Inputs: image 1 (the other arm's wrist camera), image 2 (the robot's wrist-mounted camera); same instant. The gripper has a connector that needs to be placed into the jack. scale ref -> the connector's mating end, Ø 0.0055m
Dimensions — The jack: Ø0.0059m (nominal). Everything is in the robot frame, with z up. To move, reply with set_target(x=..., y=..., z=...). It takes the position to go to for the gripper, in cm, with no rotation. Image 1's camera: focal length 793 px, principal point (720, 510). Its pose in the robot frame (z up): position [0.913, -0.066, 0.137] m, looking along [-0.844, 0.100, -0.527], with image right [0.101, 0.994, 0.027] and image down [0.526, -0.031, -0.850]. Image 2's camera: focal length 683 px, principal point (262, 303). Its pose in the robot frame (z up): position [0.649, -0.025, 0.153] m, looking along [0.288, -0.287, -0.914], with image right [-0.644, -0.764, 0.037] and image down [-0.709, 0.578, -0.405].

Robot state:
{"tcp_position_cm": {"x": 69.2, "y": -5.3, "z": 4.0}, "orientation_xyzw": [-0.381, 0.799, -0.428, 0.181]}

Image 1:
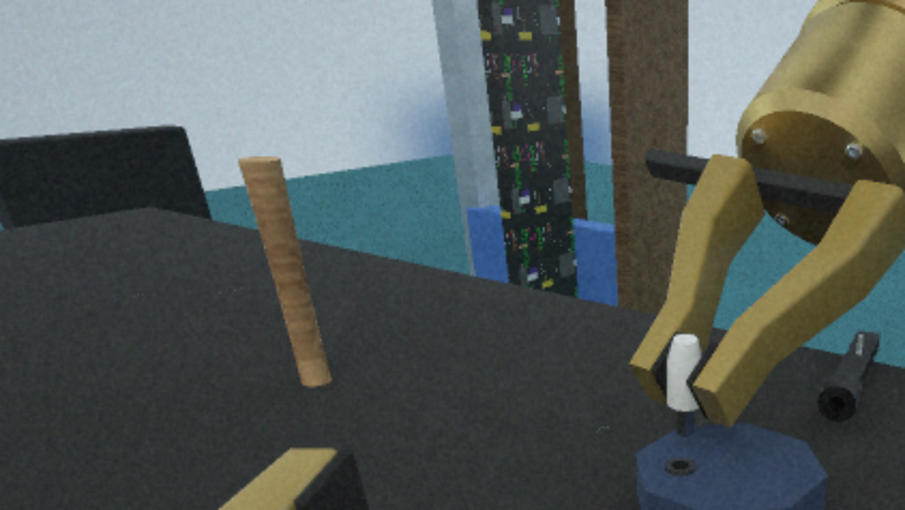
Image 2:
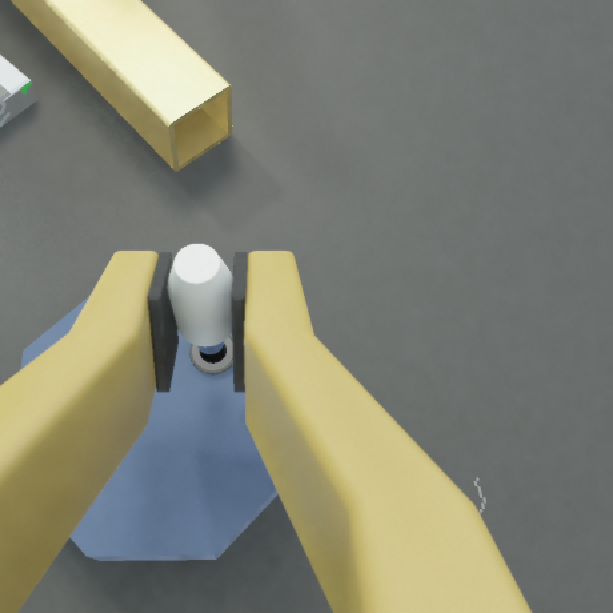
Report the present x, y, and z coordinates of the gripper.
{"x": 69.2, "y": -5.3, "z": 4.0}

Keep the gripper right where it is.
set_target(x=69.2, y=-5.3, z=4.0)

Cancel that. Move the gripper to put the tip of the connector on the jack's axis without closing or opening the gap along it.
set_target(x=69.4, y=-5.4, z=4.0)

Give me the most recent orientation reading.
[-0.381, 0.799, -0.428, 0.181]
